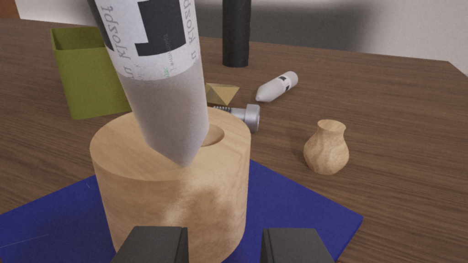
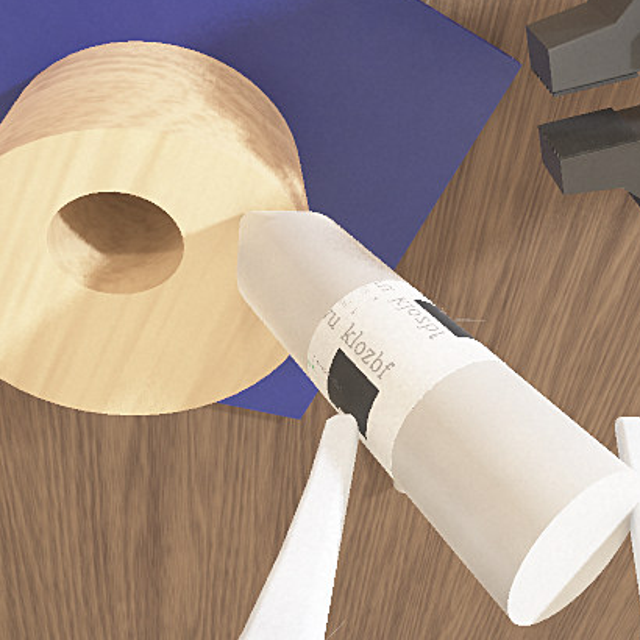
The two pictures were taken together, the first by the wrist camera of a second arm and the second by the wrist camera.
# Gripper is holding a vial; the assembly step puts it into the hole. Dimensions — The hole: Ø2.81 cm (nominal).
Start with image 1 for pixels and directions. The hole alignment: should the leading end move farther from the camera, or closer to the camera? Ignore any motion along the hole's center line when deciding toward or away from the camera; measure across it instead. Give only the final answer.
Farther
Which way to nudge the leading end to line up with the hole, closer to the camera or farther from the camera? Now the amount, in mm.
Farther, 30 mm
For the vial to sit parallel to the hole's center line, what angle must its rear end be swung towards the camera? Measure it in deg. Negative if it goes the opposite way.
-20
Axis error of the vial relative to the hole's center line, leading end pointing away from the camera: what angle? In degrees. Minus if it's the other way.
20
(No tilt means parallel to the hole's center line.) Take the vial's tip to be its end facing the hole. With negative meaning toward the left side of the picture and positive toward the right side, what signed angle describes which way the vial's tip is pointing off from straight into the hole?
+6°
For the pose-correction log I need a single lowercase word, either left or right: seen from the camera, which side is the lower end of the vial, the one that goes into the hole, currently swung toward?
right
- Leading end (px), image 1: (185, 161)
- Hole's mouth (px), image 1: (199, 134)
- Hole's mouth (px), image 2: (117, 245)
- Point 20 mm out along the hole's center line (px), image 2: (105, 295)
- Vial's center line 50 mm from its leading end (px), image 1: (161, 69)
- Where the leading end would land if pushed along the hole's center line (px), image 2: (252, 218)
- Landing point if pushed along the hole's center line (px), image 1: (185, 165)
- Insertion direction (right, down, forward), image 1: [-0.03, 0.89, 0.46]
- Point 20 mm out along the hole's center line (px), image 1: (198, 99)
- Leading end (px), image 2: (252, 223)
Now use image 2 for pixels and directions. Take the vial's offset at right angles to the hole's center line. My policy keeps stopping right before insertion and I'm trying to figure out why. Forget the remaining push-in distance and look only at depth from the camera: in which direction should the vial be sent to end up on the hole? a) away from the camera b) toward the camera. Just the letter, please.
a
